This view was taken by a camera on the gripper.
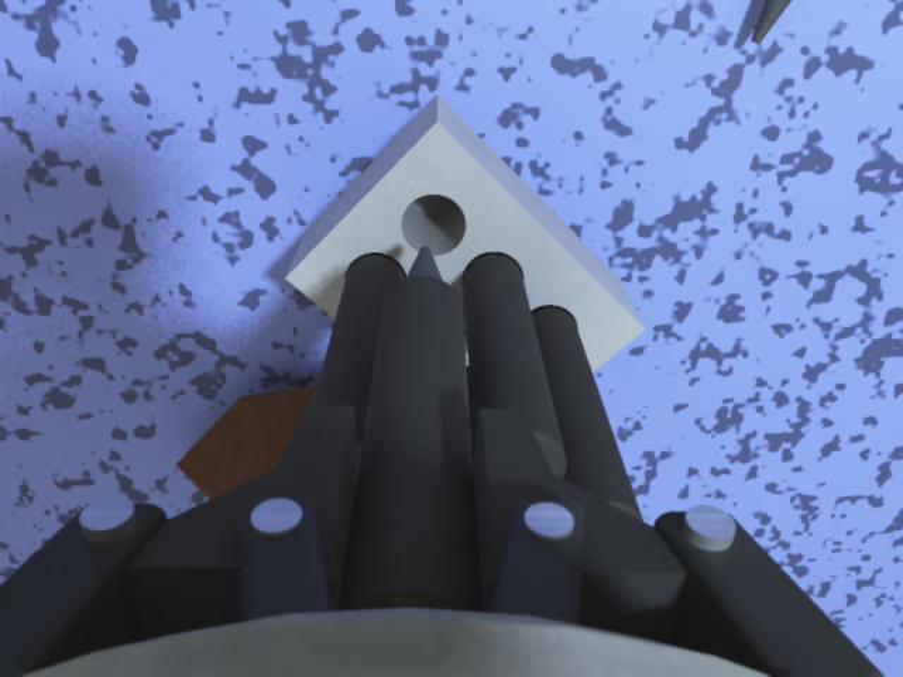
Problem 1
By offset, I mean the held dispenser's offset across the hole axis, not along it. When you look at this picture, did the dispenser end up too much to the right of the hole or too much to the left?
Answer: left

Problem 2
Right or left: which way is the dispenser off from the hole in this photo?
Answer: It's off to the left.

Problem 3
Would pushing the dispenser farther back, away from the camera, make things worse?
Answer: No

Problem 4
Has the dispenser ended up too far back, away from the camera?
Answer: No
